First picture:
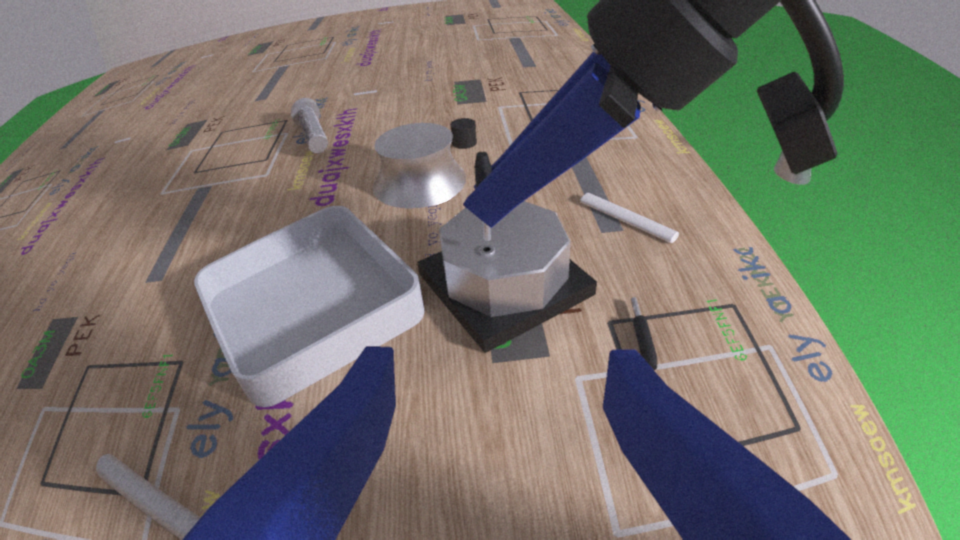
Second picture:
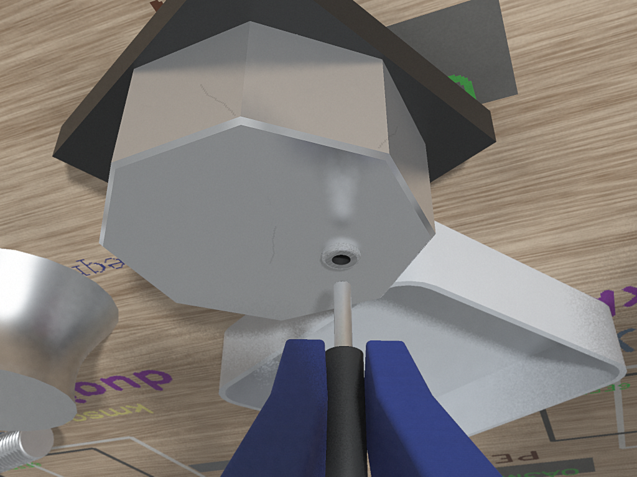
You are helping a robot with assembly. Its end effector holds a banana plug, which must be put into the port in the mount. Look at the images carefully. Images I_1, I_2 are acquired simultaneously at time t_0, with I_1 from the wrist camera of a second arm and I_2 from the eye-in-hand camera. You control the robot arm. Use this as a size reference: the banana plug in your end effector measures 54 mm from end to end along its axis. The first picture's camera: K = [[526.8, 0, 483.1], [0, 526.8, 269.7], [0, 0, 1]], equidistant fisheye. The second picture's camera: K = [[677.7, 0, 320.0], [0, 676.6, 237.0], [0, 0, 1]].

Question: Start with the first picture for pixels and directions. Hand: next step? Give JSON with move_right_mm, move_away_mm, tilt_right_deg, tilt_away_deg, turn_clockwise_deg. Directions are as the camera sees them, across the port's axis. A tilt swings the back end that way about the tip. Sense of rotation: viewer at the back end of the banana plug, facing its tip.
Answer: {"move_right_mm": -0.7, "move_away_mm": 0.4, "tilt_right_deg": 0, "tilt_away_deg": 0, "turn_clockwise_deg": 0}

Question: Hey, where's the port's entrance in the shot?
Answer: [486, 249]

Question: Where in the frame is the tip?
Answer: [487, 239]

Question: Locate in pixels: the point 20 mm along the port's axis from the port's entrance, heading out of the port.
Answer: [484, 220]

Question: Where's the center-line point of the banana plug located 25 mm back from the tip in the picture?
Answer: [485, 202]

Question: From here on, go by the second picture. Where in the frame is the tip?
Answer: [342, 283]

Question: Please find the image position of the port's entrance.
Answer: [341, 259]

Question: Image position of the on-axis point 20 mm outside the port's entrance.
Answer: [342, 334]

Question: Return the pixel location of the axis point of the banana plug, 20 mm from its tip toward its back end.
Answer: [343, 363]

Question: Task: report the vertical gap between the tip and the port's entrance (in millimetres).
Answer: 7 mm

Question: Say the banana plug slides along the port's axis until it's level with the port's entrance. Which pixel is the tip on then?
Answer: [341, 258]

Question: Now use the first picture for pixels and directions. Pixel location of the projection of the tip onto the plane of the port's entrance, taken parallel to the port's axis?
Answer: [488, 249]
